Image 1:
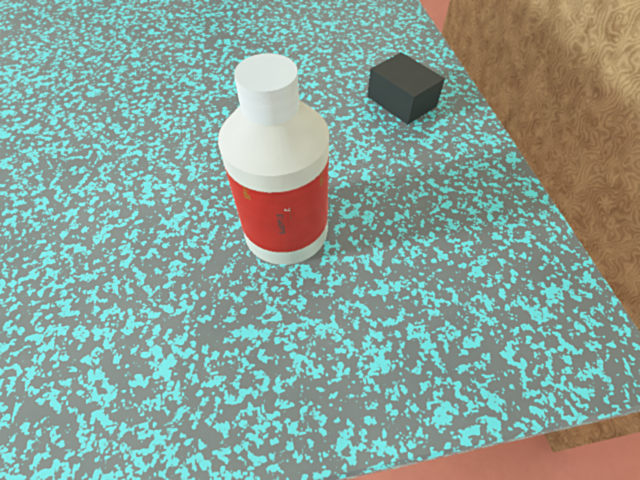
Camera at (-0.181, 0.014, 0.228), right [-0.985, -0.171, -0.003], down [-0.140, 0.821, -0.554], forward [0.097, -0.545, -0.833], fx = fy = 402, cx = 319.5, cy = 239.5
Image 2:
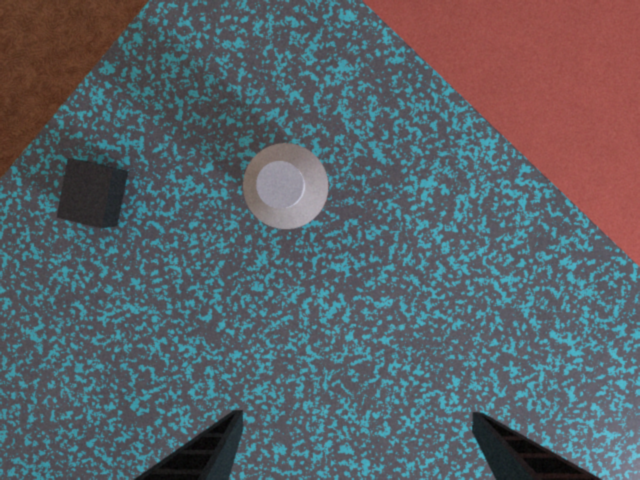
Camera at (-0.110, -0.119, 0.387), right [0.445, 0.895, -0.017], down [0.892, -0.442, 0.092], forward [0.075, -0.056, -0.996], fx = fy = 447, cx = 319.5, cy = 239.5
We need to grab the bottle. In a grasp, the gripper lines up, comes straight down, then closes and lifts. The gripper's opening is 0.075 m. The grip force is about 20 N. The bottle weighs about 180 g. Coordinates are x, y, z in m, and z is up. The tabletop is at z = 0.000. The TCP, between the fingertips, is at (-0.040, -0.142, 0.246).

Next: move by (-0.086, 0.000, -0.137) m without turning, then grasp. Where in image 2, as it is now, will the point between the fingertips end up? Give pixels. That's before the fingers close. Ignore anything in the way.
(282, 190)

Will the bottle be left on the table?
No.

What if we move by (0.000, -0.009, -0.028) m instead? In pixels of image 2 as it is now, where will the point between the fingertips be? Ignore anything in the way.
(331, 395)

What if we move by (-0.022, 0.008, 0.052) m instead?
(361, 438)
